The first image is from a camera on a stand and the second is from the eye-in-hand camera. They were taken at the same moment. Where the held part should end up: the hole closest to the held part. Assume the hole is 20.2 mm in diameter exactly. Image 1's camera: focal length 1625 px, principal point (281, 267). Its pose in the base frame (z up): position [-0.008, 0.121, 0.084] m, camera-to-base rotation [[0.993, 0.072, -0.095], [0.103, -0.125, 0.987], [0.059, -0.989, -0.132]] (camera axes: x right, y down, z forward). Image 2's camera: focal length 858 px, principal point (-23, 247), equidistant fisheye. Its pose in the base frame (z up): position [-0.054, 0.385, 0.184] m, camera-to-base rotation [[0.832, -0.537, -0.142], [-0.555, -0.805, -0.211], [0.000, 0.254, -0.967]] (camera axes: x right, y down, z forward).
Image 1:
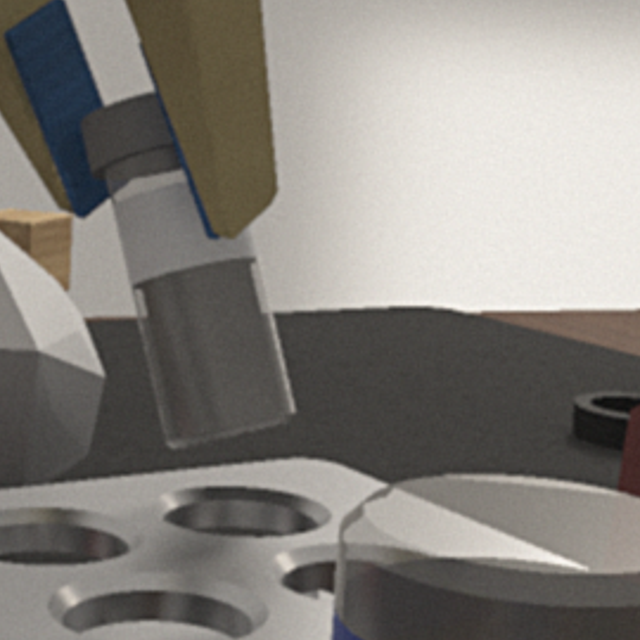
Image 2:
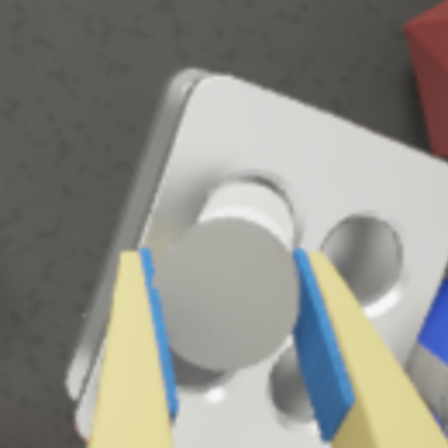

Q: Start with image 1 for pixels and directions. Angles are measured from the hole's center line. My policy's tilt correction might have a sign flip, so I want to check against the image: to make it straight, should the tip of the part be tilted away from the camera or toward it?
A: The tip should be tilted away from the camera.
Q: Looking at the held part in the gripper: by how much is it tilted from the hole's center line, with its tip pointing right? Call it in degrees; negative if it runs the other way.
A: 16
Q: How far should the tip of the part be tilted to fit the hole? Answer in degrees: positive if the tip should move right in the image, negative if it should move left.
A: -16°
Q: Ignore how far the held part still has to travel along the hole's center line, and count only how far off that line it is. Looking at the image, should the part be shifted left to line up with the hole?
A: No
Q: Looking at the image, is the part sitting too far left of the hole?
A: Yes
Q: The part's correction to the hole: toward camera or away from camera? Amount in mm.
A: Toward camera, 3.9 mm.
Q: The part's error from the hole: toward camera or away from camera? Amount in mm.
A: Away from camera, 3.9 mm.
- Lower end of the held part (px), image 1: (232, 435)
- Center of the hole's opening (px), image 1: (241, 510)
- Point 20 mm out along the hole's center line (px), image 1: (250, 358)
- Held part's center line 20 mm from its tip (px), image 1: (198, 287)
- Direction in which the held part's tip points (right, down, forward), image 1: [0.23, 0.97, -0.10]
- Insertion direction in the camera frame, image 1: [-0.06, 0.99, 0.13]
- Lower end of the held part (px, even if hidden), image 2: (246, 228)
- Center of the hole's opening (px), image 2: (250, 227)
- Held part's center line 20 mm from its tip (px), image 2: (238, 255)
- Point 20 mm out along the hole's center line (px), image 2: (284, 253)
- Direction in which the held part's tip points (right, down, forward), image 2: [0.37, -0.24, 0.90]
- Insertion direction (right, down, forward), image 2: [0.00, -0.25, 0.97]
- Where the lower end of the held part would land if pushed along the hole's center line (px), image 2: (233, 217)
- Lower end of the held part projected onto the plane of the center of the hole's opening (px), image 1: (228, 501)
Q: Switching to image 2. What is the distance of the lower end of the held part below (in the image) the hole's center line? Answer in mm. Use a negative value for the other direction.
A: -1.8
